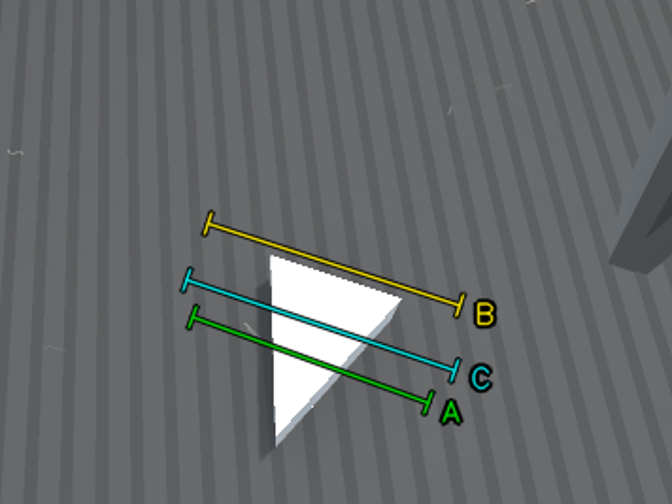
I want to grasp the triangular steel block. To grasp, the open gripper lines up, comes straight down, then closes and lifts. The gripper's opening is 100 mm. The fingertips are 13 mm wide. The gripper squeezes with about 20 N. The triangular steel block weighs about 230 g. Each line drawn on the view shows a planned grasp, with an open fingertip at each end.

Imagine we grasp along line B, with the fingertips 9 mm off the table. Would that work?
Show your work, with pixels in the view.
Open fingertips: [208, 223] and [459, 305]
Way in: clear.
Between the pads: nothing. They close 3 mm to the side of it.
Answer: No
